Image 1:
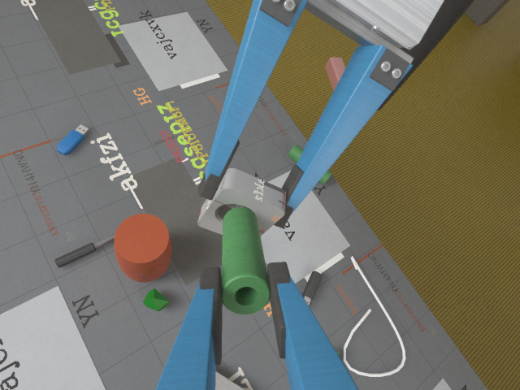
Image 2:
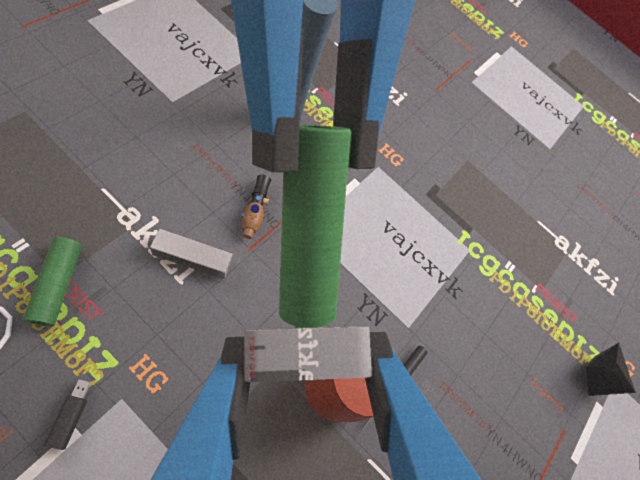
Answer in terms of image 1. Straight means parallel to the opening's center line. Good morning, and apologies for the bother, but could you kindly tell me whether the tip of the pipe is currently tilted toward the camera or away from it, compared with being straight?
Away
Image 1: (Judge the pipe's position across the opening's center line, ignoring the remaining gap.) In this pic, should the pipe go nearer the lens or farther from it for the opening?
Farther
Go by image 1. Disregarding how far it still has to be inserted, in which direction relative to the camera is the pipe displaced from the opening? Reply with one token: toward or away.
toward
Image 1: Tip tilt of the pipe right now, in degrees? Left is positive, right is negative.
+6.3°
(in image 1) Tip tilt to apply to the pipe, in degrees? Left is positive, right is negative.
-6.3°
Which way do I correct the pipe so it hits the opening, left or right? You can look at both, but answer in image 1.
left
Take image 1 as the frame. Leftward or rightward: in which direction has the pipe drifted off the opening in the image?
Rightward
